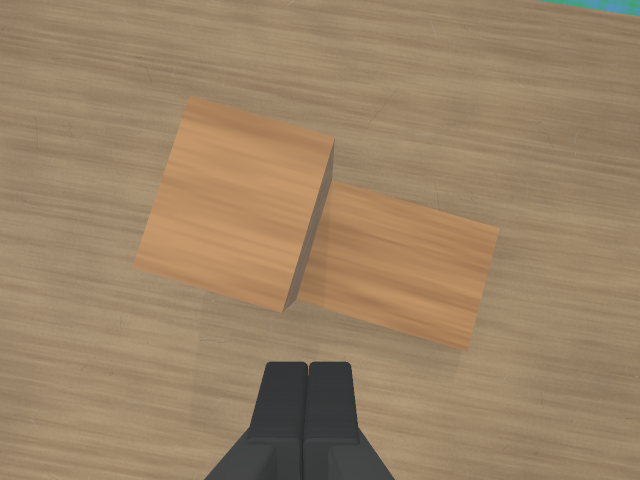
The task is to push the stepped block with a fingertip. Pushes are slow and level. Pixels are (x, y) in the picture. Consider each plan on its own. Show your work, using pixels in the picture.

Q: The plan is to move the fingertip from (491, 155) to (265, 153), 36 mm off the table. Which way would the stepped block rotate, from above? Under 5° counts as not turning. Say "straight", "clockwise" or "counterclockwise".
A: Center of mass: (300, 232)
Looking along the push, its line passes 22 mm right of the center of mass.
Pushing on the right turns it counterclockwise.
Answer: counterclockwise

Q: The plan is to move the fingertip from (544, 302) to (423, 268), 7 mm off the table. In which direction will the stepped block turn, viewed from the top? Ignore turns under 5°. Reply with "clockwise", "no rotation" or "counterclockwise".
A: Center of mass: (300, 232)
Looking along the push, its line passes 1 mm right of the center of mass.
That leaves almost no lever to turn it.
Answer: no rotation
